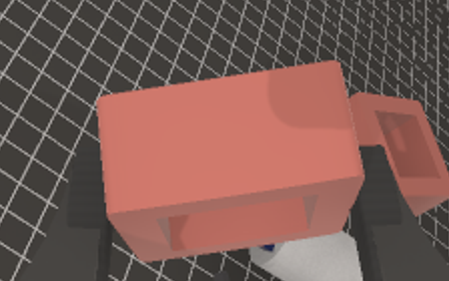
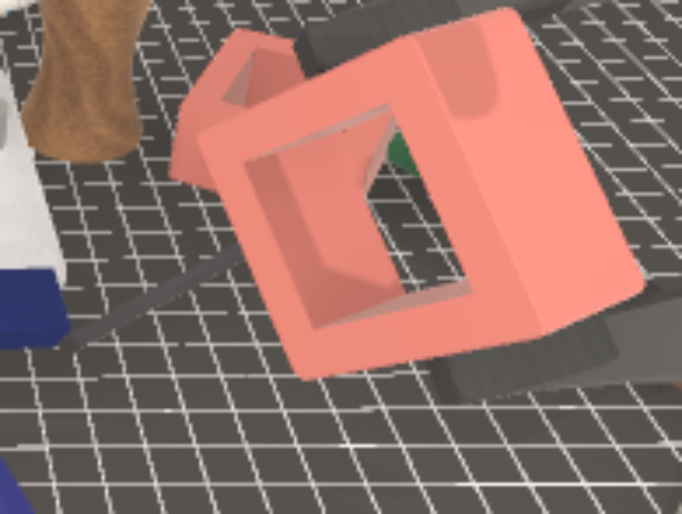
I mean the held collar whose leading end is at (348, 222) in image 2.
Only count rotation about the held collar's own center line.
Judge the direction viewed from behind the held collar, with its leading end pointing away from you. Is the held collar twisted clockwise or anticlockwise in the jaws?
anticlockwise
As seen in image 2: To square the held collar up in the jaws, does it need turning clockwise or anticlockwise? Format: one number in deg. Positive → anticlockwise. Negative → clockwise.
5.1
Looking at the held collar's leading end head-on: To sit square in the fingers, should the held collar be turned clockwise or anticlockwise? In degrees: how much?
5.1° anticlockwise
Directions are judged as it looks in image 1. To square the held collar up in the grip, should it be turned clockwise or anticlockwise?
clockwise
